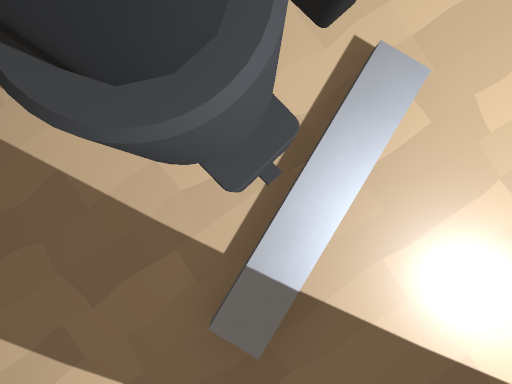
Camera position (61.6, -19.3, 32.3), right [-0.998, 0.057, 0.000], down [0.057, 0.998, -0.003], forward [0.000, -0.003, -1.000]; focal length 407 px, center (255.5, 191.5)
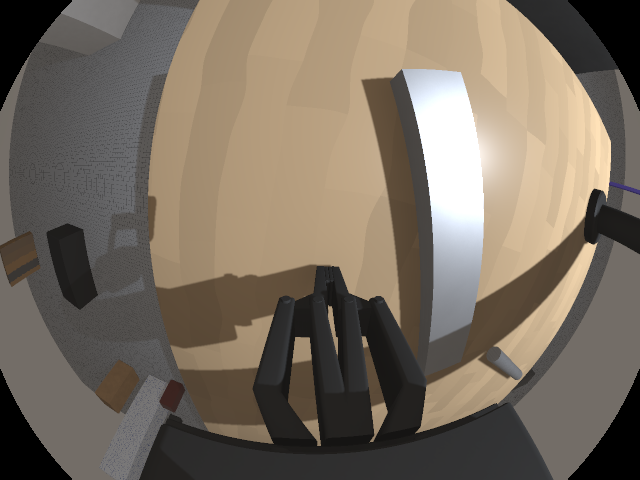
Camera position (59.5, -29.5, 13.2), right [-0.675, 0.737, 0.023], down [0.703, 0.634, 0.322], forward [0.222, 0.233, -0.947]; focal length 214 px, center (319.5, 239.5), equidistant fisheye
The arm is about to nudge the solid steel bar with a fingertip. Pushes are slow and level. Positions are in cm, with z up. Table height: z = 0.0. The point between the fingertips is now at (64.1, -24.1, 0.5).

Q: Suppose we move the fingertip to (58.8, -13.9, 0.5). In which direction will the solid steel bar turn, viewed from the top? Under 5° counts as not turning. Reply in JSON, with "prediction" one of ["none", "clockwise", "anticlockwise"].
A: {"prediction": "anticlockwise"}

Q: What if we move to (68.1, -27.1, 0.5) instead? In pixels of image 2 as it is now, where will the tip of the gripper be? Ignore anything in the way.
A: (257, 289)

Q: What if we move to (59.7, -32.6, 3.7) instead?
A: (259, 128)
